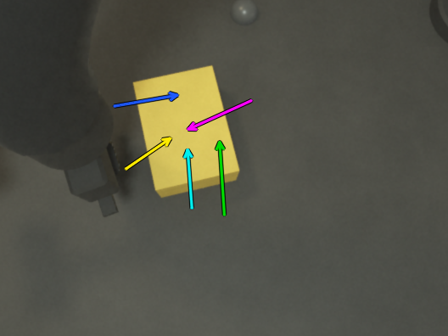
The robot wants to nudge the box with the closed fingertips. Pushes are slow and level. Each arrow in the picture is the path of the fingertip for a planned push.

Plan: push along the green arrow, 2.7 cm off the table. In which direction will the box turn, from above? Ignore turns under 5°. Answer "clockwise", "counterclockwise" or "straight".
counterclockwise

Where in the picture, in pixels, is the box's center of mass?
(186, 132)

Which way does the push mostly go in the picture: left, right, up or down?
up

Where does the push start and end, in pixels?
From (224, 214) to (219, 142)
